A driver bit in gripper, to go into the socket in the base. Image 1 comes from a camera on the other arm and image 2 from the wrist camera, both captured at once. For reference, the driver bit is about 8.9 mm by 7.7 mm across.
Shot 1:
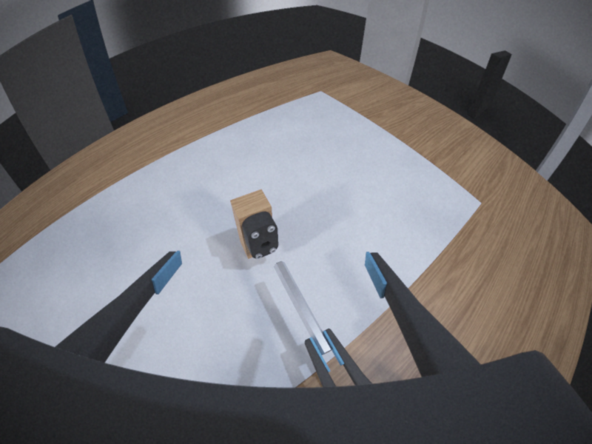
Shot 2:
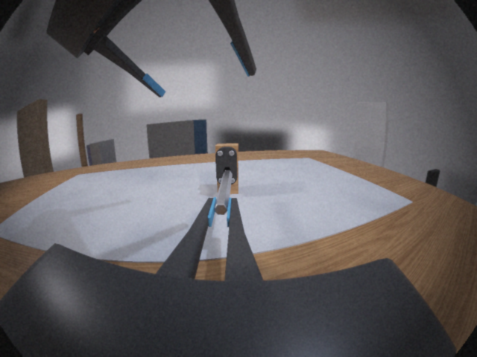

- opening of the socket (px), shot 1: [265, 244]
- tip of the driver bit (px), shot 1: [278, 264]
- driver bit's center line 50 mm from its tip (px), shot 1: [310, 323]
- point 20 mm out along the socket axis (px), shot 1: [276, 265]
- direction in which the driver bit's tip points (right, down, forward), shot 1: [-0.45, -0.74, 0.50]
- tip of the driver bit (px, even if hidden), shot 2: [227, 174]
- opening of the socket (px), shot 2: [227, 170]
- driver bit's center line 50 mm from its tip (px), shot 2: [223, 194]
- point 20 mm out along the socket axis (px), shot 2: [226, 175]
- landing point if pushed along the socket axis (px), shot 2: [228, 168]
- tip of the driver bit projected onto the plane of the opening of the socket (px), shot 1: [267, 242]
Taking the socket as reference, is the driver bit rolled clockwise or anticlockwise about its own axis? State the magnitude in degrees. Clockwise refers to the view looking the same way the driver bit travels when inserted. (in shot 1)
Hard to tell from this view: somewhere between 24° clockwise and 6° anticlockwise. A closer look or another angle would help.
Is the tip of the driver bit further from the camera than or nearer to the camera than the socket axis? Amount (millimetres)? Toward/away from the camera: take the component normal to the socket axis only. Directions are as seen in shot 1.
nearer, 2 mm
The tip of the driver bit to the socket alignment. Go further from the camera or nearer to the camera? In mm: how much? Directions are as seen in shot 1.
further, 2 mm
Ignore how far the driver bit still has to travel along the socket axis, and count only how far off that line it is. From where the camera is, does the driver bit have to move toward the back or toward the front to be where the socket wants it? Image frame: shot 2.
back
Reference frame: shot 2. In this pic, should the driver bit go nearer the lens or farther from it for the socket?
Farther
